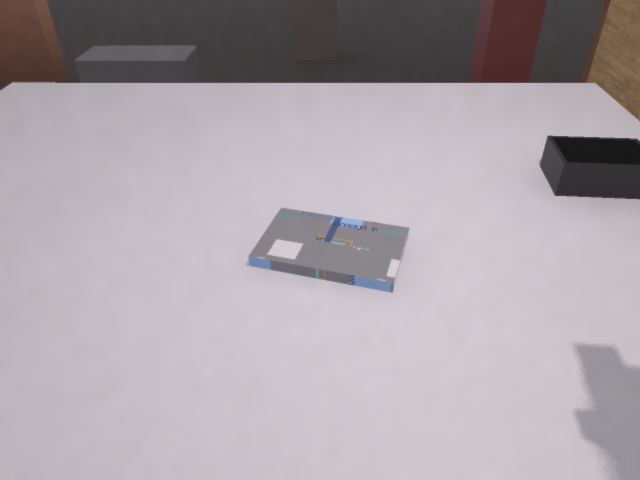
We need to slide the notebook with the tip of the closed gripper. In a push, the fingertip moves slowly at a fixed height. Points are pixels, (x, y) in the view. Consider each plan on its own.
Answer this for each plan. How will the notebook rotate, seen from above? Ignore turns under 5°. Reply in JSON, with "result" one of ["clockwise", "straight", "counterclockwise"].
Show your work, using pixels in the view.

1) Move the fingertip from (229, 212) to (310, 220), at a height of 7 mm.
Center of mass: (331, 246)
Looking along the push, its line passes 37 mm left of the center of mass.
Pushing on the left turns it clockwise.
Answer: {"result": "clockwise"}

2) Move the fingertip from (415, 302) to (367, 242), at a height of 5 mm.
Center of mass: (331, 246)
Looking along the push, its line passes 34 mm right of the center of mass.
Pushing on the right turns it counterclockwise.
Answer: {"result": "counterclockwise"}
